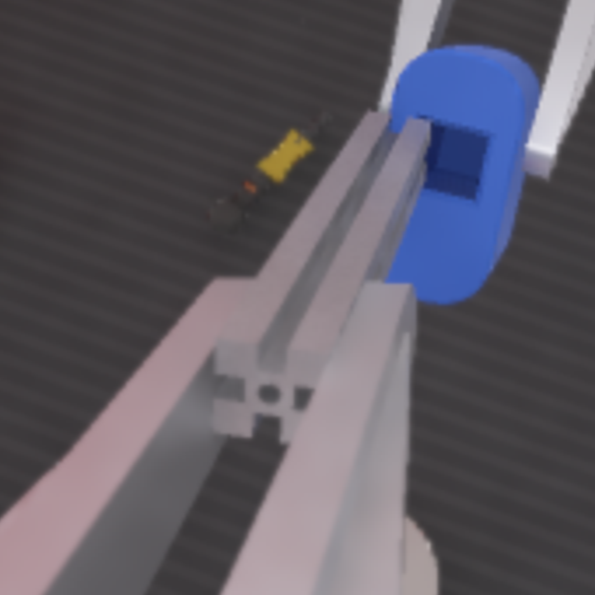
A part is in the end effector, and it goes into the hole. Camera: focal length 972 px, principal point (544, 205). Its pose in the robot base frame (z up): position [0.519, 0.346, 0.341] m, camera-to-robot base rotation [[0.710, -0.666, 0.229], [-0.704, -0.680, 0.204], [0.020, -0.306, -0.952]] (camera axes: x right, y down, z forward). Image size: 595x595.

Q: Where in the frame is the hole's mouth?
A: (448, 162)
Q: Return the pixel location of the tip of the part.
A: (396, 146)
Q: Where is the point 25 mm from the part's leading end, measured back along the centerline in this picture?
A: (366, 205)
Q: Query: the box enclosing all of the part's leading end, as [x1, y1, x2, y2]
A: [362, 110, 432, 180]
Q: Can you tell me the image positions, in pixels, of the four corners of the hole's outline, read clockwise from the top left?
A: (423, 121), (488, 138), (474, 202), (410, 186)
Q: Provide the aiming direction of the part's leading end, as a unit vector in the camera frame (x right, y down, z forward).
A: [0.02, -0.37, 0.93]
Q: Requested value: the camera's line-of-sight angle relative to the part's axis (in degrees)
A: 21
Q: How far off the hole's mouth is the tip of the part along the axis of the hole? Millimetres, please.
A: Unclear from nearly end-on: roughly 0 to 8 mm. A side view would help.
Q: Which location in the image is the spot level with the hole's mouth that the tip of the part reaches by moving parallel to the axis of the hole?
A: (399, 144)
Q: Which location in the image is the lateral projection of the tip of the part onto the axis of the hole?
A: (447, 163)
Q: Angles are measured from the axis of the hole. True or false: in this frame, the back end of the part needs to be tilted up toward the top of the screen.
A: True
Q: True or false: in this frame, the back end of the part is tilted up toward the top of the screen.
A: False
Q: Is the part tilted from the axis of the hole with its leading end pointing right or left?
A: left
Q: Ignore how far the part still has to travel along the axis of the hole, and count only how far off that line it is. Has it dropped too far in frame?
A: No
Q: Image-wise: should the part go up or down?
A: Down
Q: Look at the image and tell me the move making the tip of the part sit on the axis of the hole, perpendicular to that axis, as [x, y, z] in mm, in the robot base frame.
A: [3.7, -7.5, -0.4]
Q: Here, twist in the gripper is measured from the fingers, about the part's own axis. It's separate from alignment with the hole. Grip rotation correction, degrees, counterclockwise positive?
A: +8°
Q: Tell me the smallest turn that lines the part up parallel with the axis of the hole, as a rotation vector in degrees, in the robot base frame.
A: [-10, 5, -3]
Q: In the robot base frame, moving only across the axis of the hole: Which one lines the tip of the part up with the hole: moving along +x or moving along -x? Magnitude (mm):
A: 4 mm +x
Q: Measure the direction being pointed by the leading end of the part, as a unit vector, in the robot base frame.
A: [0.48, 0.43, -0.77]
